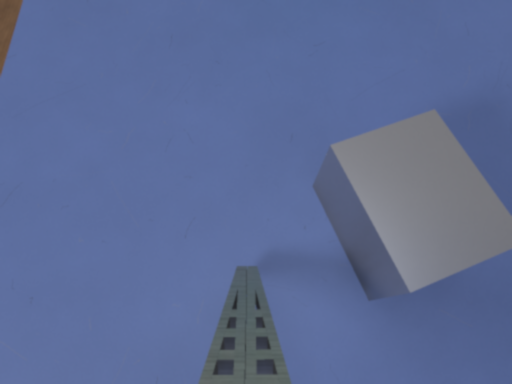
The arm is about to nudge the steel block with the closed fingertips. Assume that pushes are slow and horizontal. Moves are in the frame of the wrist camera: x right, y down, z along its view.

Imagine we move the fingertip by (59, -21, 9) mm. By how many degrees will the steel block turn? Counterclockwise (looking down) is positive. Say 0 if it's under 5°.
0
